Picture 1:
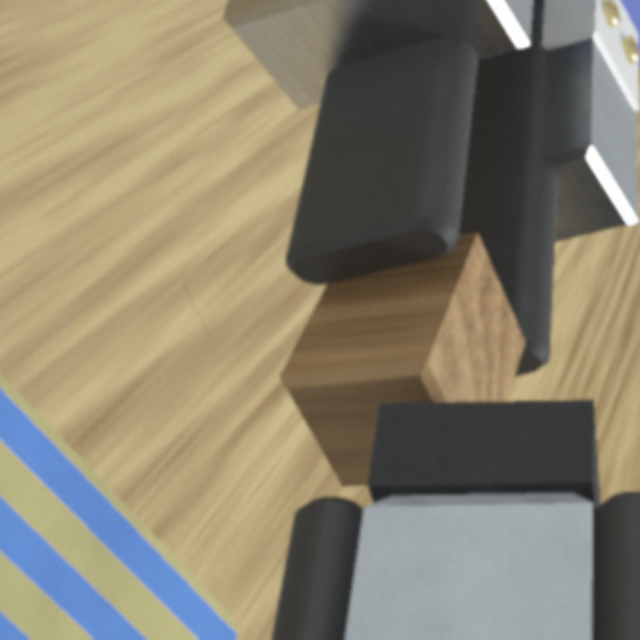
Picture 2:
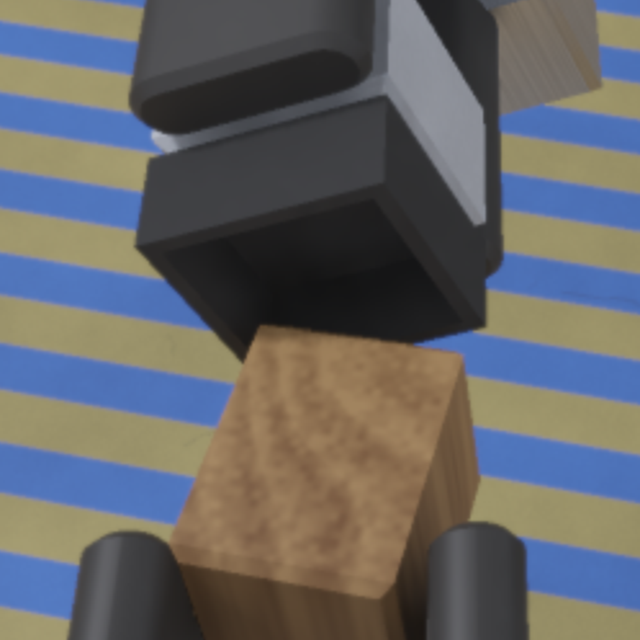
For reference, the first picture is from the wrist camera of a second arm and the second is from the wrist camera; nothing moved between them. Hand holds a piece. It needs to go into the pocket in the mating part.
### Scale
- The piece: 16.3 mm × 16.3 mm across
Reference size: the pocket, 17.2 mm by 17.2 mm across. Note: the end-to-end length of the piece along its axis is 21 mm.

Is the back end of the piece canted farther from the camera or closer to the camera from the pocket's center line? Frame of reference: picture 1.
Farther
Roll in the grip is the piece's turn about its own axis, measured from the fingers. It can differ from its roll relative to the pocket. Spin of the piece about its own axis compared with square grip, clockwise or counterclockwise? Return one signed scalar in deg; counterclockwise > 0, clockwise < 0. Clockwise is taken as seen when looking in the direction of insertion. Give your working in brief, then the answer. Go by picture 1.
Across its leading end, its midline runs from (315, 439) to (446, 427)
Square in the fingers, that would run from (317, 441) to (444, 425)
So it's rolled about 3° counterclockwise
Answer: 3
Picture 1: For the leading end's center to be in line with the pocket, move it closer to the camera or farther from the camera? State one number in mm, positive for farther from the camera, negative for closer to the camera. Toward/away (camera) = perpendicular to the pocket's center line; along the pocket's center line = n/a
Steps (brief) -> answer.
Picture 1: leading end at (379, 433), pocket at (496, 454)
Picture 2: leading end at (376, 395), pocket at (316, 288)
Let g be the gap along the axis, d the offset away from picture 1's camera, and s the offset to the right in picture 1
s ≈ -11.6 mm
In picture 1 it looks 1.5 mm out along the axis: 0.88 g - 0.47 d - 0.02 s = 1.5
In picture 2 it looks 5.3 mm across the axis (right is positive): -0.79 d - 0.61 s = 5.3
Solving: g = 2.6 mm, d = 2.2 mm
Answer: -2.2
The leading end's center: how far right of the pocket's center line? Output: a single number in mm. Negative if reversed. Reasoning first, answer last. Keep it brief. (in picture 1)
Leading end at (379, 433), pocket at (496, 454)
Gap along the axis ≈ 2.6 mm
Pushed straight in, it lands at (376, 457)
Its miss has a component of 118.8 px left
Scale that way ≈ 10.23 px/mm
Offset = 118.8 / 10.23 = 11.6 mm
Answer: -11.6
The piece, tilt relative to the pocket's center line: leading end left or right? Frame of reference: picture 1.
Left
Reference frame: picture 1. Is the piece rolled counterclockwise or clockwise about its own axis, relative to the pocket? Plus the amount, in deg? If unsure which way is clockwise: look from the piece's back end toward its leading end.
Clockwise, 16 degrees
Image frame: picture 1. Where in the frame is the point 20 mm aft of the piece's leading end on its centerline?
(436, 295)
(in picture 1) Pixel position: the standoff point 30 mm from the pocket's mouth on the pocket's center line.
(513, 214)
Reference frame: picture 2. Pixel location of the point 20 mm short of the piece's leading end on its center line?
(296, 627)
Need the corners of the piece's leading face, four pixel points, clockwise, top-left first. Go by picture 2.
(276, 324), (456, 351), (472, 463), (303, 435)
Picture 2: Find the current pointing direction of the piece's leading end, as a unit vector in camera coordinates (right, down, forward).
[0.23, -0.64, 0.73]
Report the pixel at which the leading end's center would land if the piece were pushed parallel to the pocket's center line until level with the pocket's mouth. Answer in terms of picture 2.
(377, 366)
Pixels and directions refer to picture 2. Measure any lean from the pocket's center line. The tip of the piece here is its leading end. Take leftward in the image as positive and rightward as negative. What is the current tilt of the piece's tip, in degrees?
-15°
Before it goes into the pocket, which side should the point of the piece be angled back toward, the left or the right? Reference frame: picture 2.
It should be angled back toward the left.
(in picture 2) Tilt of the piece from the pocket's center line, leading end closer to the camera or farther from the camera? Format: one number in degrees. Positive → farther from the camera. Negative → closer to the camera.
3
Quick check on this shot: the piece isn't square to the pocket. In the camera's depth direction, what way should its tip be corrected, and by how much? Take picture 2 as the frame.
Toward the camera, 3°
